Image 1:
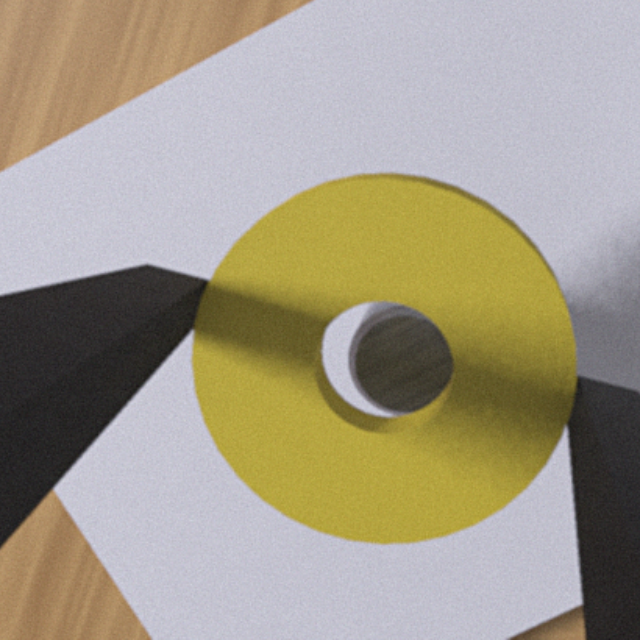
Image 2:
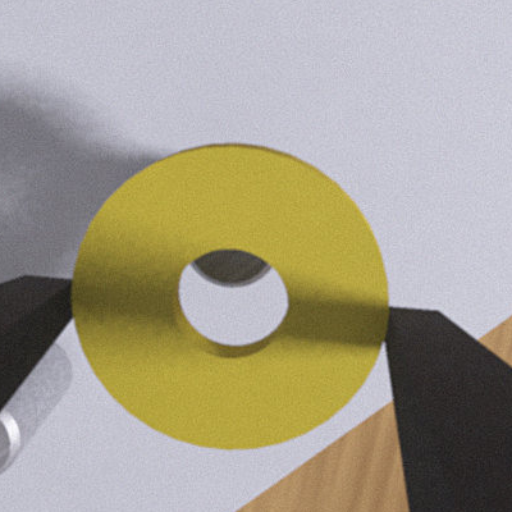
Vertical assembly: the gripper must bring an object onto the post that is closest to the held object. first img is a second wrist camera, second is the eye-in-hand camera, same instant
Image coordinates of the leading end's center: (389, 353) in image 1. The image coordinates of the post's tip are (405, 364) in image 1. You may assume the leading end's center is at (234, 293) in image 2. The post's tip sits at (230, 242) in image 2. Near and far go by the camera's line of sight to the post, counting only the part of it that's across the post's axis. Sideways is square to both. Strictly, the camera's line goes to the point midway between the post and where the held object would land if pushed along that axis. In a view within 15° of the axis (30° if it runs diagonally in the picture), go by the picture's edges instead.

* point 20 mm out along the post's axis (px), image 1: (385, 433)
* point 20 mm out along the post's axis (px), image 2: (210, 283)
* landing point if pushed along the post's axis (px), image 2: (241, 272)
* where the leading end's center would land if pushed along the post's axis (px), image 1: (398, 327)
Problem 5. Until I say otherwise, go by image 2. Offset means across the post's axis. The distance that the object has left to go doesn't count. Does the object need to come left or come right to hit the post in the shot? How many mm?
Left, 3.6 mm
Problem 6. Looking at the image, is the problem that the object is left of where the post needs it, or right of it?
It's right of it.
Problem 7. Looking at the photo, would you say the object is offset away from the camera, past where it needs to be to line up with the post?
Yes
